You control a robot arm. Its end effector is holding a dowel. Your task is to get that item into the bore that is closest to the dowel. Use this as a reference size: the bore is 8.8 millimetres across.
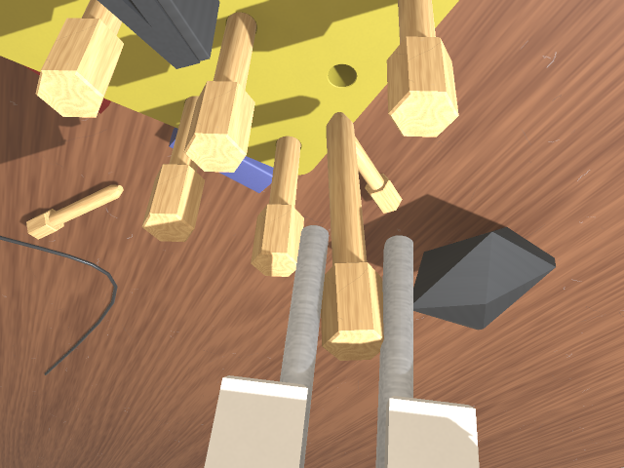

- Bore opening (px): (342, 76)
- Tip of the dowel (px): (339, 117)
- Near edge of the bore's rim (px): (342, 64)
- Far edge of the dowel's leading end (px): (339, 122)
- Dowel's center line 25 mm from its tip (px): (343, 174)
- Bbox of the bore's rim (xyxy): [327, 64, 356, 87]
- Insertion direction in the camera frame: [0.06, -0.81, 0.58]
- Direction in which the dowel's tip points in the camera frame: [-0.02, -0.77, 0.64]
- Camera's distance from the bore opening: 18.7 cm
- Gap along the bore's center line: 9.8 mm
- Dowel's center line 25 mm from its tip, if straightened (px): (336, 178)
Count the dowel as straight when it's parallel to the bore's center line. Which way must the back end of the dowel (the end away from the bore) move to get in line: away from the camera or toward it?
Away from the camera
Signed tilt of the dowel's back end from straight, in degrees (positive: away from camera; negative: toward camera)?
-4°
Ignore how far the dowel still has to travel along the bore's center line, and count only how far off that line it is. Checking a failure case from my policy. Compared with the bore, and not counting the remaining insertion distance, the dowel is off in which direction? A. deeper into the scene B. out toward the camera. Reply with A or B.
A
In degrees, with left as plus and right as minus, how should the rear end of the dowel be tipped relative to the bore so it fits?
+4°
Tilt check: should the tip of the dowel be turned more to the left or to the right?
right
